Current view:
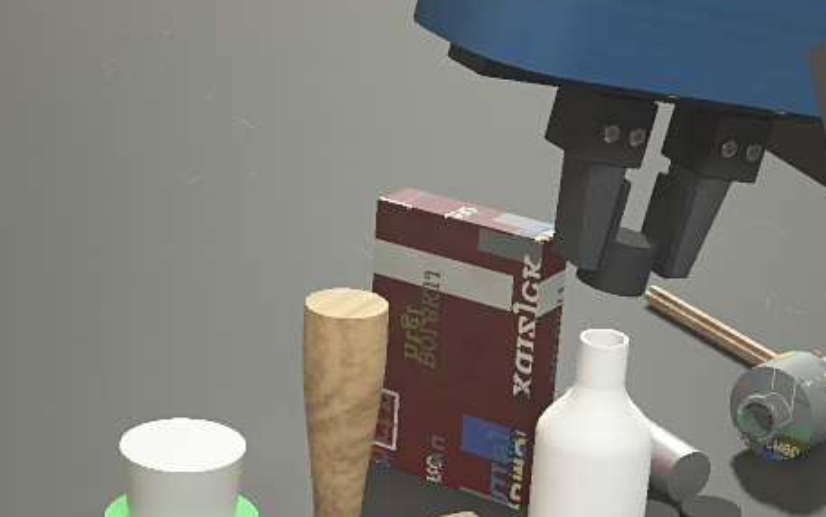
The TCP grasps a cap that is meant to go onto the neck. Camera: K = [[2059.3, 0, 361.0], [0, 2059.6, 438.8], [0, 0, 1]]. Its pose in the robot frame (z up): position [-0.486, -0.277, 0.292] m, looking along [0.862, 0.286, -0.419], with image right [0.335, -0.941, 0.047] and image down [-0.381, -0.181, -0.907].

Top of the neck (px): (604, 337)
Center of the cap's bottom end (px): (609, 284)
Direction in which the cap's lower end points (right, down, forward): [-0.24, 0.91, 0.34]
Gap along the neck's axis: 12.4 mm
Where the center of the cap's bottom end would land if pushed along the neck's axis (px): (605, 328)
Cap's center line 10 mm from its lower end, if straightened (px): (613, 248)
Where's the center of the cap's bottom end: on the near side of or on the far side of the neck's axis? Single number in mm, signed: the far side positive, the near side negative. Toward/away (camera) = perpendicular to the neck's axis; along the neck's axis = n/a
6.2
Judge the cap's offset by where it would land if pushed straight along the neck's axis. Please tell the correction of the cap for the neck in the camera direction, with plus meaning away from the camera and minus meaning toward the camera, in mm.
-6.2 mm
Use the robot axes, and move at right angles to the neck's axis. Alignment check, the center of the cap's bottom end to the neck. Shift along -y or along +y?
-y
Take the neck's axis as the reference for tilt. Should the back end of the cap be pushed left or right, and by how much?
Left, 10°
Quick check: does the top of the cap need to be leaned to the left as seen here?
Yes.
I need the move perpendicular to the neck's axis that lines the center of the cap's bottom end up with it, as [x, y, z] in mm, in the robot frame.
[-6.0, -1.3, 0.0]
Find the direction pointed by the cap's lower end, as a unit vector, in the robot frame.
[-0.13, 0.16, -0.98]
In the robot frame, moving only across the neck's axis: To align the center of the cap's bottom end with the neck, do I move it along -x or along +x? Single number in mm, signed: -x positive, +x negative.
6.0
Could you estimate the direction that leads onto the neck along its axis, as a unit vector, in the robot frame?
[0.00, 0.00, -1.00]
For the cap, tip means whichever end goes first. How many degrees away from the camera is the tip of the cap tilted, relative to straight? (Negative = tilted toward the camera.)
-6°
